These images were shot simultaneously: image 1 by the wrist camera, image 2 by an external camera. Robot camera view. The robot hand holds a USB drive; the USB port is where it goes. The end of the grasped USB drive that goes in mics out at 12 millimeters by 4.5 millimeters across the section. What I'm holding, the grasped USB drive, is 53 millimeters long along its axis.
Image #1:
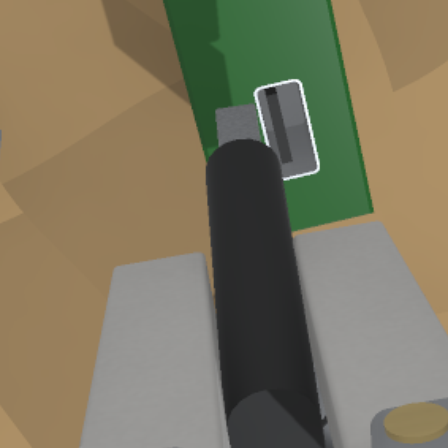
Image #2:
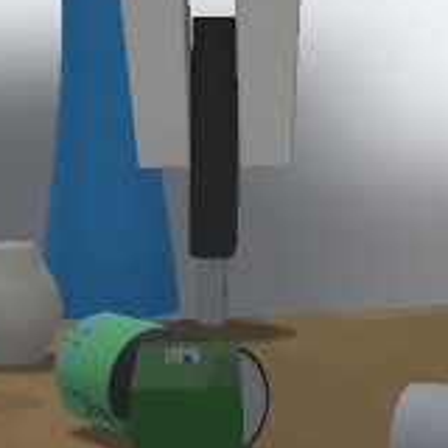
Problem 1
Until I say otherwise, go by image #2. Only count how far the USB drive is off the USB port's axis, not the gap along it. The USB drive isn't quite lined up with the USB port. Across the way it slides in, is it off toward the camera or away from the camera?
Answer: toward

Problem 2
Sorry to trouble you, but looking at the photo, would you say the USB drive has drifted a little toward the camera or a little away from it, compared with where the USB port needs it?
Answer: toward

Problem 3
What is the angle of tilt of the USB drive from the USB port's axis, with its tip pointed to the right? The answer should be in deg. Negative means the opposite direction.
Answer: -2

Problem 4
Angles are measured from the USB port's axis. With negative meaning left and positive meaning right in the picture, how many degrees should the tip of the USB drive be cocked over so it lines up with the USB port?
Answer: 2°

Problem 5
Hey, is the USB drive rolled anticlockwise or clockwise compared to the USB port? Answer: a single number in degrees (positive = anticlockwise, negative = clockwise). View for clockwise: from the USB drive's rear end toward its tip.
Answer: -4

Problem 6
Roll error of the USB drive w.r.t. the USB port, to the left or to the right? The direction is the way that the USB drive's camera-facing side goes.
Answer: left

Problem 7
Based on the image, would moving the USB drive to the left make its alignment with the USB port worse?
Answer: No

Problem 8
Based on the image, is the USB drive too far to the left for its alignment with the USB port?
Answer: No
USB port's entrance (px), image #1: [287, 130]
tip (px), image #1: [242, 150]
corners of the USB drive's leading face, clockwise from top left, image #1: [214, 108], [254, 102], [268, 191], [230, 197]
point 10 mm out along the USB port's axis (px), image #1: [297, 173]
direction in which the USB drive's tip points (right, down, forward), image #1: [-0.10, -0.50, 0.86]
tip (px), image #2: [212, 320]
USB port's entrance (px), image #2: [182, 355]
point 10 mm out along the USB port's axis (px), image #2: [181, 300]
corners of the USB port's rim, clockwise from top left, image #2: [169, 349], [196, 349], [196, 362], [167, 362]
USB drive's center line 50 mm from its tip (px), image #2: [216, 33]
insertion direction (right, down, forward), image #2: [0.02, 0.98, 0.19]
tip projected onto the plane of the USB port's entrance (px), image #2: [213, 358]
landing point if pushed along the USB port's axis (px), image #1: [237, 122]
